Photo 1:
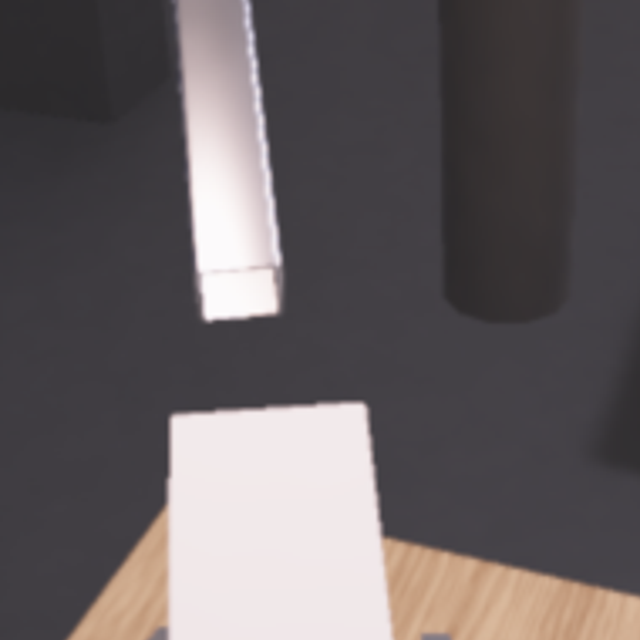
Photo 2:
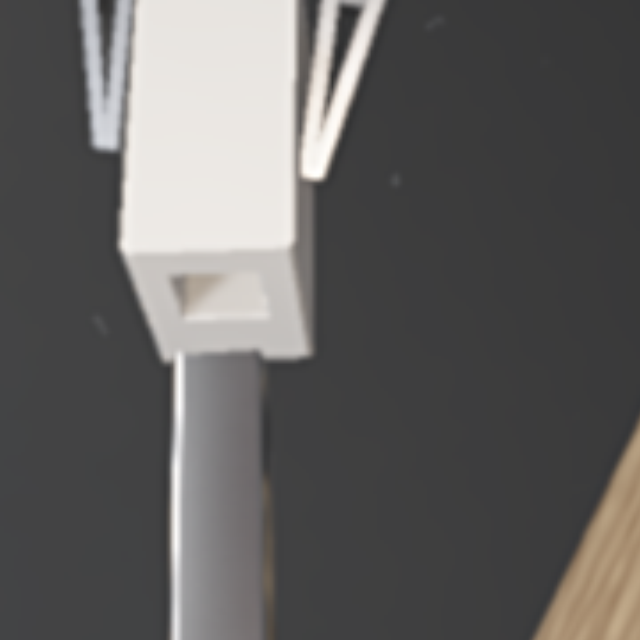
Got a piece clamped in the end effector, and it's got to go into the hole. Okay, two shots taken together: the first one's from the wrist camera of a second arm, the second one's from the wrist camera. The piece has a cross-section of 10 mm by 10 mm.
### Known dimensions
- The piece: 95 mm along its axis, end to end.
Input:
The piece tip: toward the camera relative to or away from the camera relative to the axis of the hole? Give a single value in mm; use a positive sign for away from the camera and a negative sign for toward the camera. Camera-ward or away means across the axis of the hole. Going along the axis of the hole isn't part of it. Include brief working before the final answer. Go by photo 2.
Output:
Photo 2: tip at x=223, y=374, hole at x=220, y=296
Photo 1: tip at x=240, y=293, hole at x=271, y=468
Let g be the gap along the axis, d the offset away from photo 2's camera, and s the offset to the right in photo 2
s ≈ 0.6 mm
In photo 2 it looks 9.0 mm out along the axis: 0.87 g + 0.49 d = 9.0
In photo 1 it looks 20.5 mm out along the axis: 0.83 g - 0.55 d - 0.09 s = 20.5
Solving: g = 17.0 mm, d = -11.8 mm
Final answer: -11.8
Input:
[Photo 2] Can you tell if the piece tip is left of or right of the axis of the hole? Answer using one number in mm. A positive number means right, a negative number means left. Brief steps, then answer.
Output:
Tip at x=223, y=374, hole at x=220, y=296
Gap along the axis ≈ 16.9 mm
Pushed straight in, it lands at x=227, y=248
Its miss has a component of 5.1 px right
Scale that way ≈ 8.02 px/mm
Offset = 5.1 / 8.02 = 0.6 mm
Final answer: 0.6
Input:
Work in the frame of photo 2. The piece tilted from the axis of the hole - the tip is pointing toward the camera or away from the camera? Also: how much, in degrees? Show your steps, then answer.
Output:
Tip at x=223, y=374
30 mm back along its center line: x=224, y=613
If it were straight, that would be at x=216, y=621
The difference has a component of 7.4 px toward the camera
At about 2.65 px/mm, that's 7.4 / 2.65 = 2.8 mm
Its rear end leans asin(2.8 / 30) = 5° that way, so its tip points away from the camera
Final answer: away, 5°
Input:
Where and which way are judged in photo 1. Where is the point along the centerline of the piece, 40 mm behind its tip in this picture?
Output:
x=216, y=56
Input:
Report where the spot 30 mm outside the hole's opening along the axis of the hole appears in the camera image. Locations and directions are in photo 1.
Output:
x=260, y=276
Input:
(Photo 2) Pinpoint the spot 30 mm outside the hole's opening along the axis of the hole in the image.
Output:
x=213, y=514
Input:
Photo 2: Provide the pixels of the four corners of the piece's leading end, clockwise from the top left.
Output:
x=173, y=354, x=261, y=348, x=270, y=393, x=187, y=399
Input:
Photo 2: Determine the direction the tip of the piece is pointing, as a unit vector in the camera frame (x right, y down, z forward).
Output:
[-0.03, -0.89, 0.45]
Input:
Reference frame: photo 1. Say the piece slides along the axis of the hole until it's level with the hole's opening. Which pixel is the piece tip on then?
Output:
x=245, y=410
